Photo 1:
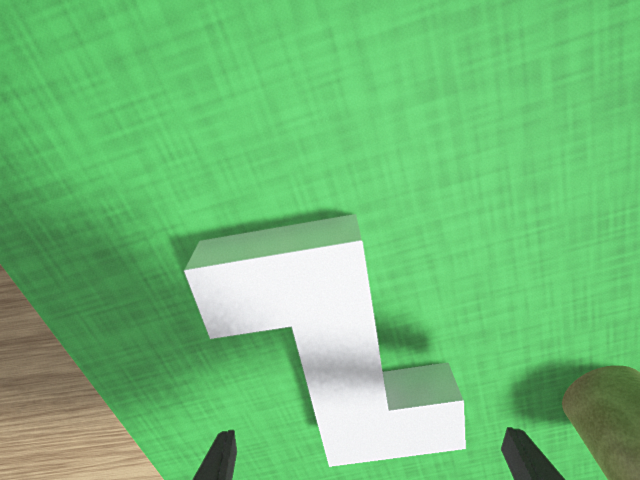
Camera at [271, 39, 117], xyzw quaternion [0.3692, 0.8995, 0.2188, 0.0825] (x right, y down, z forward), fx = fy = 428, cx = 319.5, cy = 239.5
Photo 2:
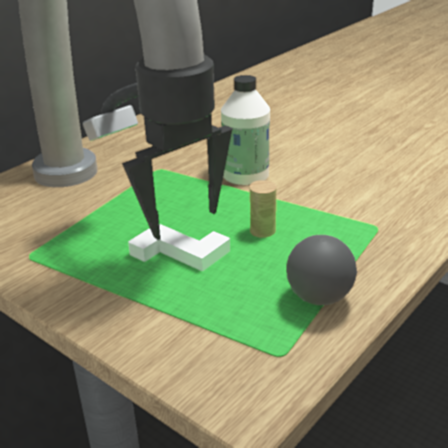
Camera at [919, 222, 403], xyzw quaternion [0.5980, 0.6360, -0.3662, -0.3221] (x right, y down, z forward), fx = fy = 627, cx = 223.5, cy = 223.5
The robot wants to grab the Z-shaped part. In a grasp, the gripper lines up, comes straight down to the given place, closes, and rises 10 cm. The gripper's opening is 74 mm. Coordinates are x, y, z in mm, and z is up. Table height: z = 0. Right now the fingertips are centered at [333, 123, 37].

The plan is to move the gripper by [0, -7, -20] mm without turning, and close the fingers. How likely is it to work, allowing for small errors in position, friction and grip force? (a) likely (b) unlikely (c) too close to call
c

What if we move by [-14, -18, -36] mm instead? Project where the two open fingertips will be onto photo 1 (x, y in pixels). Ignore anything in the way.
[239, 296] and [465, 295]
